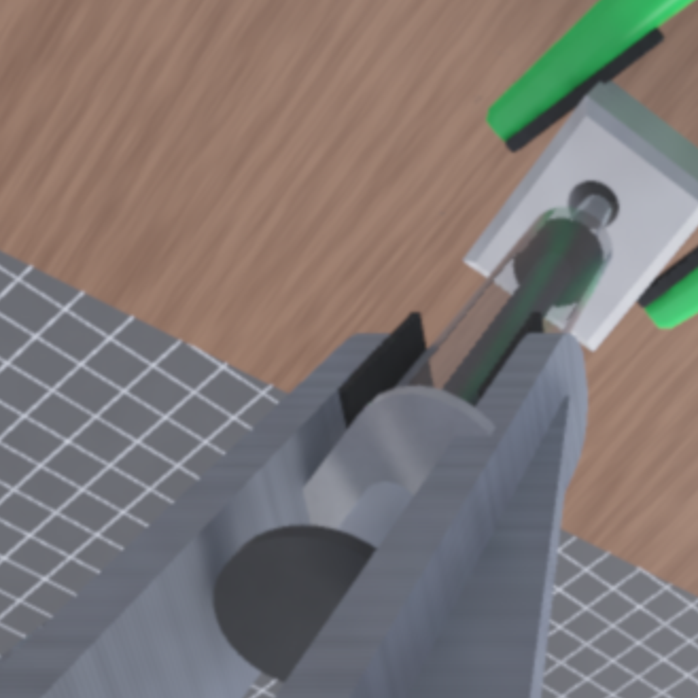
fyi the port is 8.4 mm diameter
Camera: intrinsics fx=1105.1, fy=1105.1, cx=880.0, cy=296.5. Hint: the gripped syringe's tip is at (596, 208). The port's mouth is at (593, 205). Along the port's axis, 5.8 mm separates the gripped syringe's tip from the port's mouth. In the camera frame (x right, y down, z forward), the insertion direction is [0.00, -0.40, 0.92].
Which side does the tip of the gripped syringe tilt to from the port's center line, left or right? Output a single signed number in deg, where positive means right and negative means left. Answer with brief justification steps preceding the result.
Tip at (596, 208)
50 mm back along its center line: (500, 345)
If it were straight, that would be at (495, 348)
The difference has a component of 6.3 px right
At about 8.62 px/mm, that's 6.3 / 8.62 = 0.7 mm
Its tail end leans asin(0.7 / 50) = 1° that way, so its tip points left
So: -1
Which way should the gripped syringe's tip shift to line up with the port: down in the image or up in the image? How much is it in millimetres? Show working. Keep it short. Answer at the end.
Tip at (596, 208), port at (593, 205)
Gap along the axis ≈ 5.8 mm
Pushed straight in, it lands at (604, 197)
Its miss has a component of 8.1 px up in the image
Scale that way ≈ 5.88 px/mm
Offset = 8.1 / 5.88 = 1.4 mm
So: Down, 1.4 mm
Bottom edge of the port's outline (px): (596, 229)
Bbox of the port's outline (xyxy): [567, 180, 619, 229]
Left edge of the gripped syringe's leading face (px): (582, 208)
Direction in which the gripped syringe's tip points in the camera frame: [-0.01, -0.39, 0.92]
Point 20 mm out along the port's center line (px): (560, 249)
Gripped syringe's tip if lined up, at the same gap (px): (584, 216)
